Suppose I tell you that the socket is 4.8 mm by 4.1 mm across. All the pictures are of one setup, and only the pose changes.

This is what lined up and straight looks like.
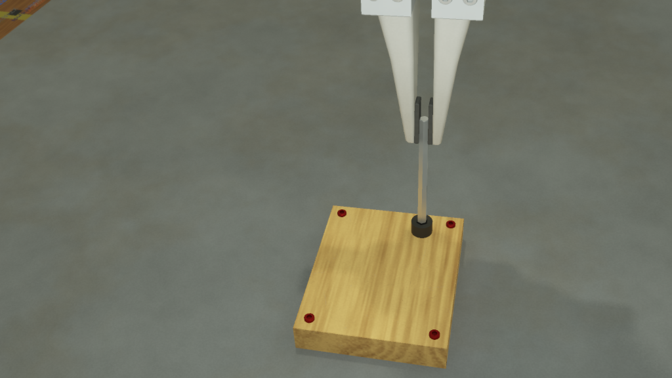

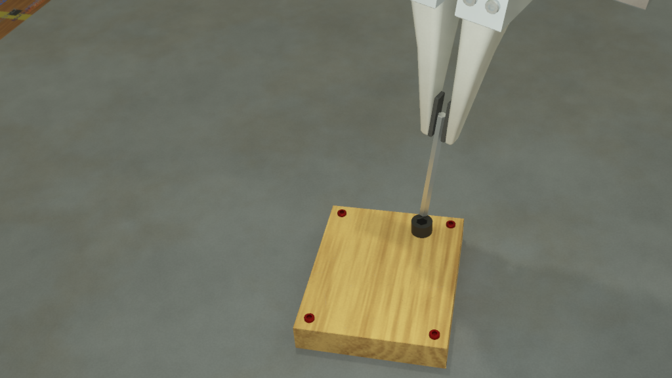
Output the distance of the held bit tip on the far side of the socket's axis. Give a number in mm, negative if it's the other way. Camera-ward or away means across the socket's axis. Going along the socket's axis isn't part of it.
4.0
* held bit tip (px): (423, 213)

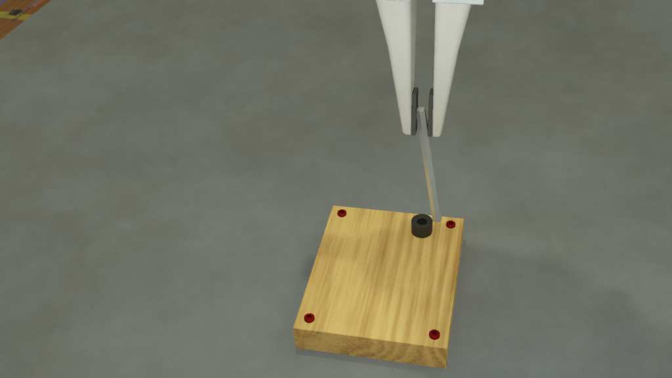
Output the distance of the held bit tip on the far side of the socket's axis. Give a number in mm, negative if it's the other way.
-2.6
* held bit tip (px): (437, 220)

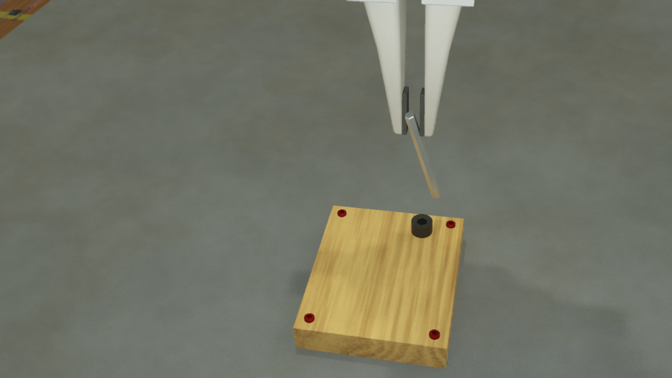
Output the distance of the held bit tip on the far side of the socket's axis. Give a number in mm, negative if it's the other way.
8.7
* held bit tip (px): (436, 195)
